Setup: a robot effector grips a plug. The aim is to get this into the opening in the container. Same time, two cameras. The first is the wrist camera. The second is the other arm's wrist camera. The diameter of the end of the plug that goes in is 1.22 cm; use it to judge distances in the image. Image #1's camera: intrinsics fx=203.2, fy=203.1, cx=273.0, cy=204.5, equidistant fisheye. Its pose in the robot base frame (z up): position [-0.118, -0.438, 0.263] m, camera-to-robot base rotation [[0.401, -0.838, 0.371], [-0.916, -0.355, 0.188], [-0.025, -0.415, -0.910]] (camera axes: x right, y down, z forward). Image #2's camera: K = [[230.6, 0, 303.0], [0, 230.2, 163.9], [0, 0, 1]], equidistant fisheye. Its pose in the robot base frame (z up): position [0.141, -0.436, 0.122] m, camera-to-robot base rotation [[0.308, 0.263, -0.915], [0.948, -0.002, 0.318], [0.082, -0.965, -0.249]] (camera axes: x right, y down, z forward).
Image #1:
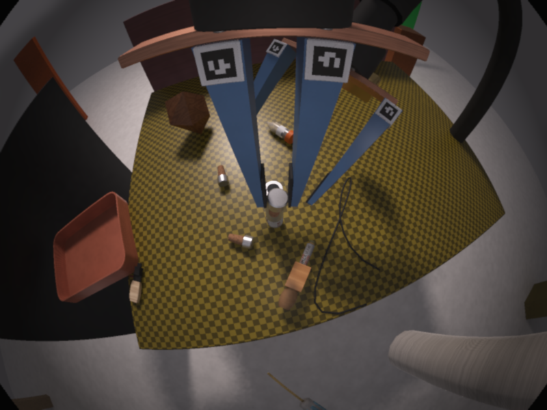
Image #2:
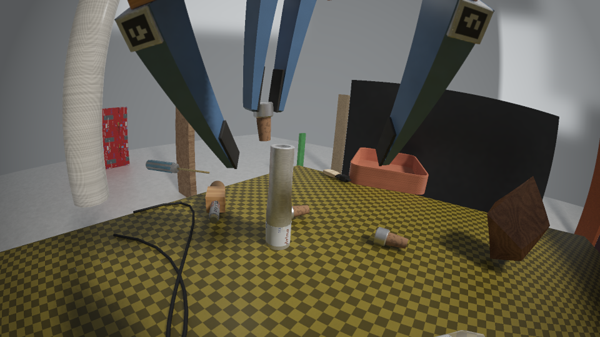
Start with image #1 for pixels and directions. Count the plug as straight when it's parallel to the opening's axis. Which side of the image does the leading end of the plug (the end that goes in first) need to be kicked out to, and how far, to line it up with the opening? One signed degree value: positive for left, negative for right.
-7°
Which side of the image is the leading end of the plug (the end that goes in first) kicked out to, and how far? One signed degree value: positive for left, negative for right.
7°
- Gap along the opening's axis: 0.0007 m
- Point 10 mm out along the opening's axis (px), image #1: (272, 183)
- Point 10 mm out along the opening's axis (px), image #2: (283, 133)
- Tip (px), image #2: (264, 140)
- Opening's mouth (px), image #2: (282, 146)
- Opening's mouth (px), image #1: (273, 188)
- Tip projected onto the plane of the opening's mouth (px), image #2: (264, 141)
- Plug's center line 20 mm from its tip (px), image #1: (276, 203)
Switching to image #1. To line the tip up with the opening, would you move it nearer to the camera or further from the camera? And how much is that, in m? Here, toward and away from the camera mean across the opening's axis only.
0.0249 m further
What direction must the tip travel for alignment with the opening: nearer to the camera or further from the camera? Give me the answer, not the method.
Further
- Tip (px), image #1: (274, 212)
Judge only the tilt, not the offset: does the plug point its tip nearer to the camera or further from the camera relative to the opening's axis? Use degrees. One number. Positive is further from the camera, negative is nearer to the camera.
+2
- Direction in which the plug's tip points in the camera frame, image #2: [0.02, 0.95, 0.31]
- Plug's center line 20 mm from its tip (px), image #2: (263, 117)
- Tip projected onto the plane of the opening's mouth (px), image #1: (274, 212)
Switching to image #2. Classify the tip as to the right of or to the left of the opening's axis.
Left
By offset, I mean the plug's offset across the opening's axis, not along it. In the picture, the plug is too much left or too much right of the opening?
Too much left
